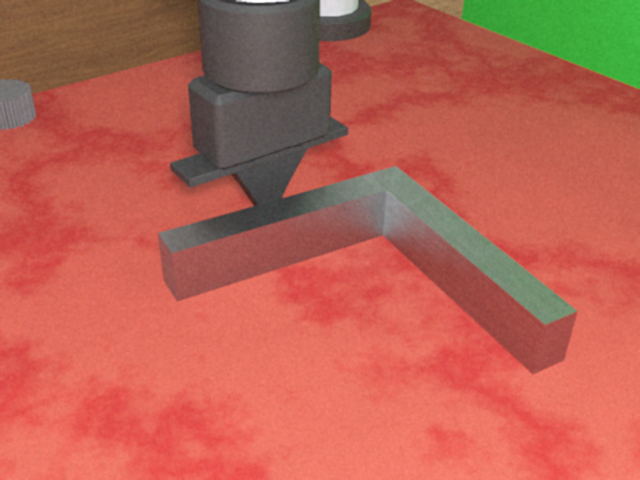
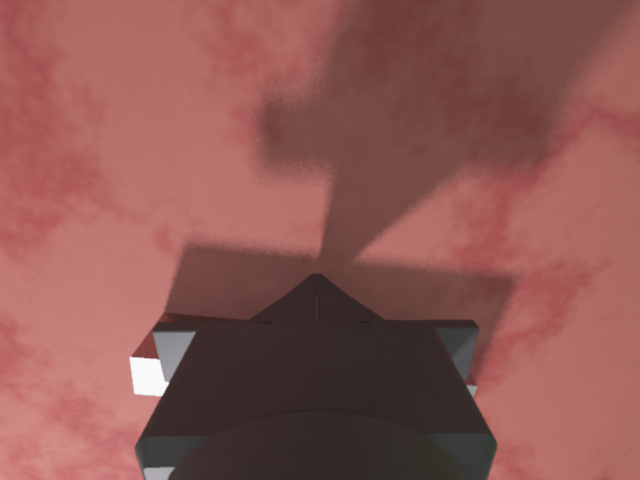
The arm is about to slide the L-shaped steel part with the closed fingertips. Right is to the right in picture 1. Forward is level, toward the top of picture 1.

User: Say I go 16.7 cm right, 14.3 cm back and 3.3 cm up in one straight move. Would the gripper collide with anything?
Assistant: Yes.
